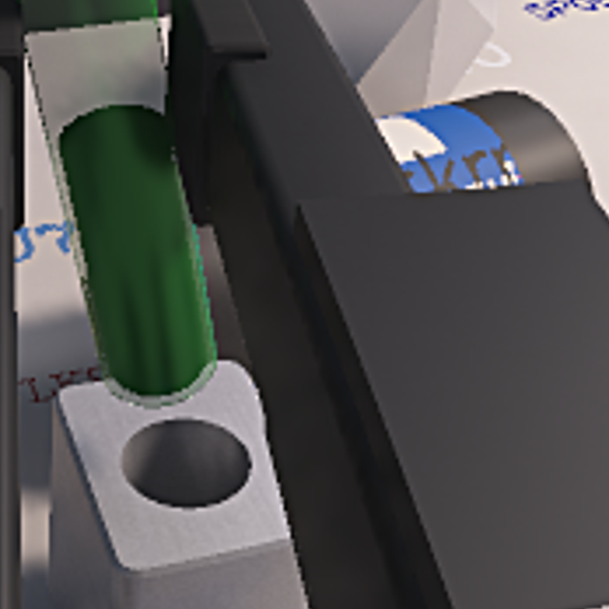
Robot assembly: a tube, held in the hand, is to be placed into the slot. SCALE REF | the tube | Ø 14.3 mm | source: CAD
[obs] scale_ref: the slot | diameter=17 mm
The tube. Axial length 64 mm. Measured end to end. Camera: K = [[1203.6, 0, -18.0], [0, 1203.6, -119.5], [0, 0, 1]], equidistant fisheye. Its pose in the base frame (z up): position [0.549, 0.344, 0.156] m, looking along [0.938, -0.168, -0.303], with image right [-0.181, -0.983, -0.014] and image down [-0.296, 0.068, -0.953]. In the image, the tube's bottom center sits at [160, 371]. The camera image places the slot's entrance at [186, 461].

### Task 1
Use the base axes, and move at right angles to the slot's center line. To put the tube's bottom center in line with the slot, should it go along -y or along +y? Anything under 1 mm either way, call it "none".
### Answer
-y
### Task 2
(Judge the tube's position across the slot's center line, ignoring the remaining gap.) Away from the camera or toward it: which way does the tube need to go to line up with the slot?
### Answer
toward
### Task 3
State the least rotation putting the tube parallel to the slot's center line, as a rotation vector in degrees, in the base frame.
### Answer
[12, -1, 0]
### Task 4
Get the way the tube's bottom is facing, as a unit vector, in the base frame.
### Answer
[-0.02, -0.21, -0.98]
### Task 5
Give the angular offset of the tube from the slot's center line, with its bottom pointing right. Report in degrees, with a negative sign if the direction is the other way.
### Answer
12
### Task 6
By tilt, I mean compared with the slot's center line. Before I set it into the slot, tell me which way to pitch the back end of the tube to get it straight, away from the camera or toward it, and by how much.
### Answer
Away from the camera by 3°
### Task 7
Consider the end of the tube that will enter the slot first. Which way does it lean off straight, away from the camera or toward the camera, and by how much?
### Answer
Away from the camera, 3°
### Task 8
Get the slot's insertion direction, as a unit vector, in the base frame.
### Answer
[0.00, 0.00, -1.00]
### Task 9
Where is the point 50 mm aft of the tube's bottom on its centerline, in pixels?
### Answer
[88, 19]
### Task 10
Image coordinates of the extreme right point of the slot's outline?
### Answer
[251, 466]
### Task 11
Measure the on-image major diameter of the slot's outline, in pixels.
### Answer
131 px
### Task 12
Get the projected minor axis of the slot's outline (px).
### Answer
90 px
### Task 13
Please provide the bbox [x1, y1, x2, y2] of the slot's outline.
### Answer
[121, 418, 251, 508]
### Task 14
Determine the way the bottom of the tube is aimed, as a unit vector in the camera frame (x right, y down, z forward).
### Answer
[0.22, 0.92, 0.31]
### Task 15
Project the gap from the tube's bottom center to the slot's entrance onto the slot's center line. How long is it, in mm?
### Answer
13.7 mm
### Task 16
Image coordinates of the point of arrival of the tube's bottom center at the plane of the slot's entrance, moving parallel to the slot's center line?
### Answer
[153, 448]
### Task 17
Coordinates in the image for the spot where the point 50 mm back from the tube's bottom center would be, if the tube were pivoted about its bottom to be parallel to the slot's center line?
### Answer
[186, 4]
